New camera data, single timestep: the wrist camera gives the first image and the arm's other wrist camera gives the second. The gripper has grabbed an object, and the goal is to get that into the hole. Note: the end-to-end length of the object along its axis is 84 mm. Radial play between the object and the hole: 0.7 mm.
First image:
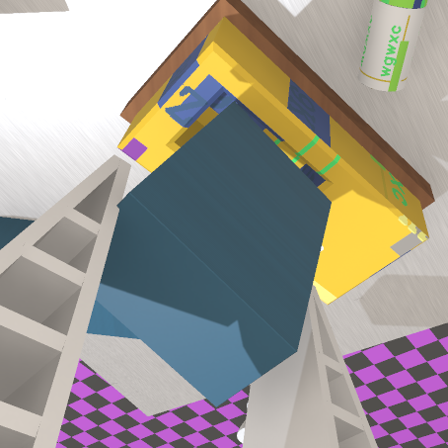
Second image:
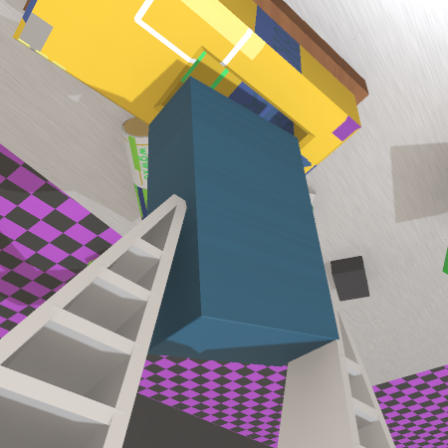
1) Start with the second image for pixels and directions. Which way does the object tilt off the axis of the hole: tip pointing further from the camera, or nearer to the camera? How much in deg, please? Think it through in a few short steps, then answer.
Tip at (227, 131)
50 mm back along its center line: (238, 244)
If it were straight, that would be at (213, 224)
The difference has a component of 20.0 px further from the camera
At about 2.22 px/mm, that's 20.0 / 2.22 = 9.0 mm
Its back end leans asin(9.0 / 50) = 10° that way, so its tip points nearer to the camera
So: Nearer, 10°
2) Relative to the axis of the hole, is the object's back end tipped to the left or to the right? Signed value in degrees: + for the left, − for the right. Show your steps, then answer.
Tip at (227, 131)
50 mm back along its center line: (238, 244)
If it were straight, that would be at (213, 224)
The difference has a component of 27.8 px to the right
At about 3.28 px/mm, that's 27.8 / 3.28 = 8.5 mm
Its back end leans asin(8.5 / 50) = 10° that way, so its tip points to the left
So: -10
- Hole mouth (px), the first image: (250, 164)
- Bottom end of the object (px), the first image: (257, 176)
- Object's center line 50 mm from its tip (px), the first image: (219, 239)
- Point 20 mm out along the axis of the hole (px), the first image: (244, 196)
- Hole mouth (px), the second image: (237, 122)
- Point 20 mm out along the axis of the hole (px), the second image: (233, 153)
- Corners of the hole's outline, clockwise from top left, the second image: (203, 53), (308, 136), (264, 177), (160, 107)
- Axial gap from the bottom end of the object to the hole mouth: 6.8 mm
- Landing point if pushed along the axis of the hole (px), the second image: (228, 121)
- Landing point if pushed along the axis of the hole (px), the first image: (259, 166)
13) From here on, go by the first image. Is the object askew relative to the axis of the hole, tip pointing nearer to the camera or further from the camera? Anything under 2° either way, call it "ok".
Further
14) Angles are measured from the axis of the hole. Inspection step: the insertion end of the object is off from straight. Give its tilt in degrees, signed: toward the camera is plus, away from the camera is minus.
-11°
